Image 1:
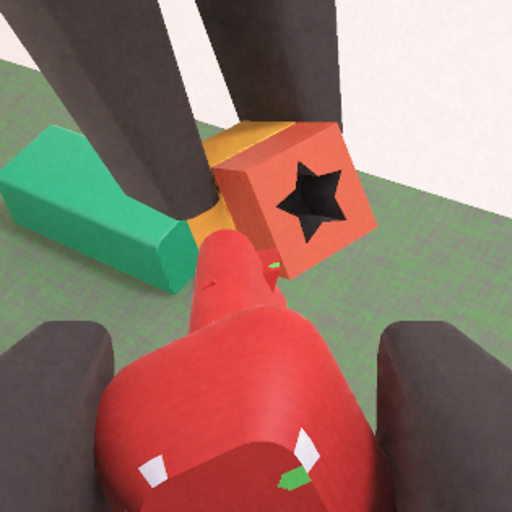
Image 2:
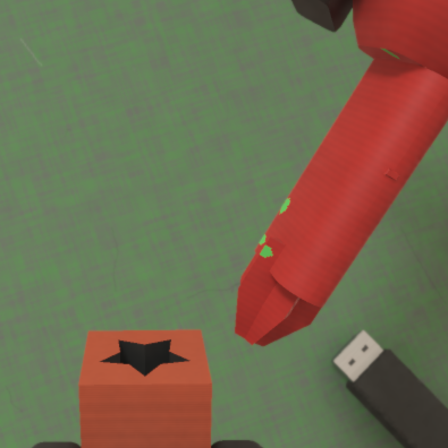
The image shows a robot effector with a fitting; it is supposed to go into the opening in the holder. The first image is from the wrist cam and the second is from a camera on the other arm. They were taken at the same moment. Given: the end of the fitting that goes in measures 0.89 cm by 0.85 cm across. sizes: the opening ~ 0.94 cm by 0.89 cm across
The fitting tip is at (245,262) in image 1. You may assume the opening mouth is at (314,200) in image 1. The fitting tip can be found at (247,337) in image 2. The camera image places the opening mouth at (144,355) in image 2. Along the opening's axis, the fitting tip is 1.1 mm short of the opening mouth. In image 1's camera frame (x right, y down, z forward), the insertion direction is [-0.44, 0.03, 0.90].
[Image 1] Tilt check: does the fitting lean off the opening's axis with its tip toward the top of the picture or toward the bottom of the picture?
up

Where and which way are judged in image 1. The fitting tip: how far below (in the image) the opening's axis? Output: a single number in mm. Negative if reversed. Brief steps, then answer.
Tip at (245,262), opening at (314,200)
Gap along the axis ≈ 1.1 mm
Pushed straight in, it lands at (240,261)
Its miss has a component of 75.2 px toward the bottom of the picture
Scale that way ≈ 9.28 px/mm
Offset = 75.2 / 9.28 = 8.1 mm
Final answer: 8.1

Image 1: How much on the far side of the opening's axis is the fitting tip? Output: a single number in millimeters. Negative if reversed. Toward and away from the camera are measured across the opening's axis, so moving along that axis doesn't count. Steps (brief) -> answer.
Image 1: tip at (245,262), opening at (314,200)
Image 2: tip at (247,337), opening at (144,355)
Let g be the gap along the axis, d the offset away from image 1's camera, and s the offset downward in image 1
s ≈ 8.1 mm
In image 1 it looks -6.3 mm out along the axis: 0.52 g + 0.85 d - 0.06 s = -6.3
In image 2 it looks 1.7 mm out along the axis: 0.91 g + 0.26 d + 0.33 s = 1.7
Solving: g = 1.1 mm, d = -7.5 mm
Final answer: -7.5

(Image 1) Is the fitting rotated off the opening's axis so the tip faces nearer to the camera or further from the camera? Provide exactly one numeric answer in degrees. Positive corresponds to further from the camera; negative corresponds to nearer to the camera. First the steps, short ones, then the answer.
Tip at (245,262)
30 mm back along its center line: (245,401)
If it were straight, that would be at (418,313)
The difference has a component of 125.3 px nearer to the camera
At about 10.8 px/mm, that's 125.3 / 10.8 = 11.6 mm
Its back end leans asin(11.6 / 30) = 23° that way, so its tip points further from the camera
Final answer: 23

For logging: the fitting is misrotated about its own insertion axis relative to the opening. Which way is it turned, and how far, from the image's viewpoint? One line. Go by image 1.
counterclockwise 6 degrees

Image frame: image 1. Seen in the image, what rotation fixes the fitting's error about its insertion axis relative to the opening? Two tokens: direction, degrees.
clockwise 6
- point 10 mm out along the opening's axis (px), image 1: (365,207)
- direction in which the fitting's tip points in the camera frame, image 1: [0.01, -0.17, 0.99]
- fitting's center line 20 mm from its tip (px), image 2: (354,172)
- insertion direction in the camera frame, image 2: [0.01, 0.95, 0.30]
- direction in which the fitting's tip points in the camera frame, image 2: [-0.48, 0.84, 0.26]
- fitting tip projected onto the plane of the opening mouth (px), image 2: (247,346)
